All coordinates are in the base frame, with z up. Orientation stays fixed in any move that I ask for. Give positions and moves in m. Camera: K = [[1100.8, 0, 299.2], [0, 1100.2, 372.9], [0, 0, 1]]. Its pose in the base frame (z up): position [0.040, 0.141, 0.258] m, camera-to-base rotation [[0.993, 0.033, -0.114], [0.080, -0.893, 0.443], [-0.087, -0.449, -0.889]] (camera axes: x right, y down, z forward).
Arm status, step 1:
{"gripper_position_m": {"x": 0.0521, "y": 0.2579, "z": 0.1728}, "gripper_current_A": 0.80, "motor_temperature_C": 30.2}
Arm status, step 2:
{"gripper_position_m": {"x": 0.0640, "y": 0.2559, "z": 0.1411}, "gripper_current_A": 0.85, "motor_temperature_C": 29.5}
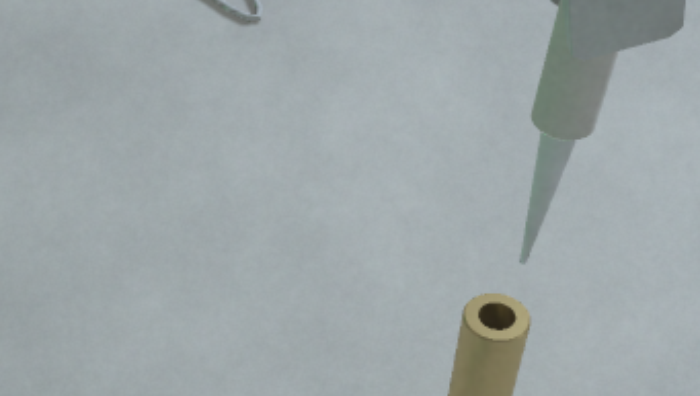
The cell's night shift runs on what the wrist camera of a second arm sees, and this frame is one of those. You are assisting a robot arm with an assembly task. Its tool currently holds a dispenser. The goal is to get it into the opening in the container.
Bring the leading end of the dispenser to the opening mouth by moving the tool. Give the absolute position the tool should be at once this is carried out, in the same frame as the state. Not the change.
{"x": 0.0605, "y": 0.2524, "z": 0.1283}
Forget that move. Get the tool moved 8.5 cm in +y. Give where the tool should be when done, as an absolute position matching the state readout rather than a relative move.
{"x": 0.0640, "y": 0.3409, "z": 0.1411}
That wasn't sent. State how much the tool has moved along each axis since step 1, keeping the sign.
{"x": 0.0119, "y": -0.0020, "z": -0.0317}
